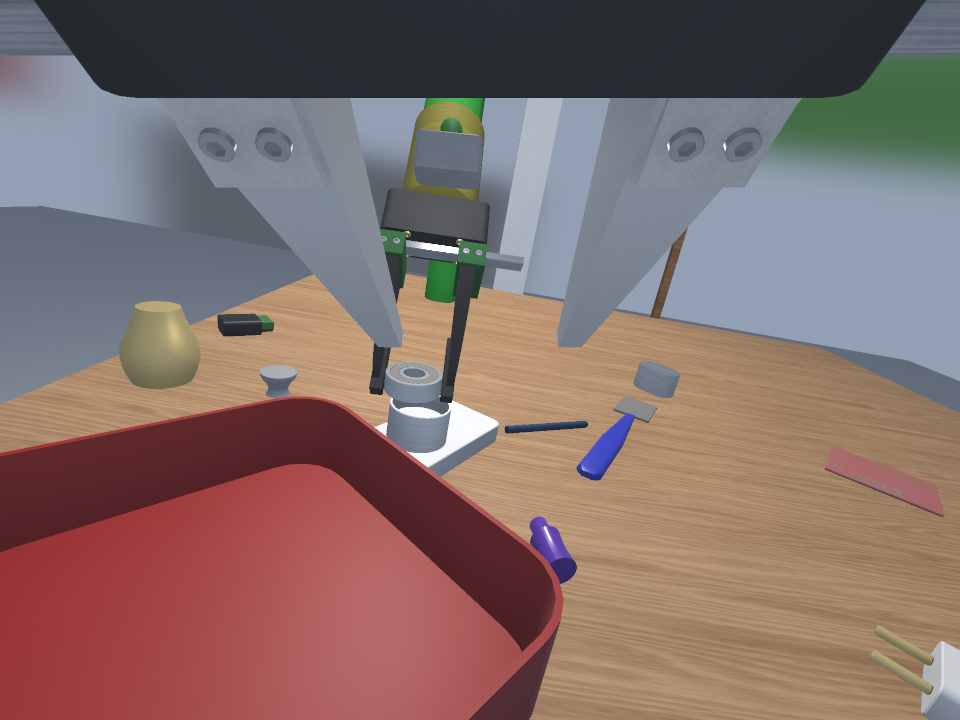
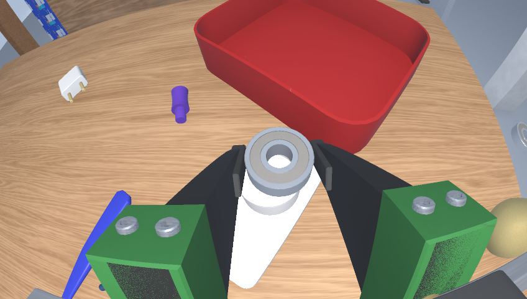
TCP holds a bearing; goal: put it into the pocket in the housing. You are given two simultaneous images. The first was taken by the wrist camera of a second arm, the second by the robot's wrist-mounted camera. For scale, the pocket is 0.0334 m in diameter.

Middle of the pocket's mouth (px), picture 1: [421, 403]
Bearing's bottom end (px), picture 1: [412, 389]
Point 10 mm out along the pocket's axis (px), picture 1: [423, 388]
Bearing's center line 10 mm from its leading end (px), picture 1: [414, 374]
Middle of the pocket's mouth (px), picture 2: [268, 173]
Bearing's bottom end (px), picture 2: [279, 165]
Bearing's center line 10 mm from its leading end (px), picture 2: [279, 156]
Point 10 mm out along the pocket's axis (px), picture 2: [267, 166]
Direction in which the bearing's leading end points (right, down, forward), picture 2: [0.06, 0.49, 0.87]
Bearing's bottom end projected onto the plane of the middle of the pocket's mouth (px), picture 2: [279, 171]
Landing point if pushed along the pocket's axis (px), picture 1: [411, 402]
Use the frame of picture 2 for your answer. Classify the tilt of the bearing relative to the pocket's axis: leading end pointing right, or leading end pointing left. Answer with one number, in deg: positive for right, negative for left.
-1
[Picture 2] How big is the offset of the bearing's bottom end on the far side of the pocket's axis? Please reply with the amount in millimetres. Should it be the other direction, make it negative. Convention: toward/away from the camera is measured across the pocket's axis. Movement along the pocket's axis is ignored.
0.3
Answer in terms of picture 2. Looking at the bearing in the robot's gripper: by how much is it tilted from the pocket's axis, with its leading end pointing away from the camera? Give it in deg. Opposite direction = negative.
-2
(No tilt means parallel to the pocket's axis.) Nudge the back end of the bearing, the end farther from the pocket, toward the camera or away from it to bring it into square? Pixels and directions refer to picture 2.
Toward the camera
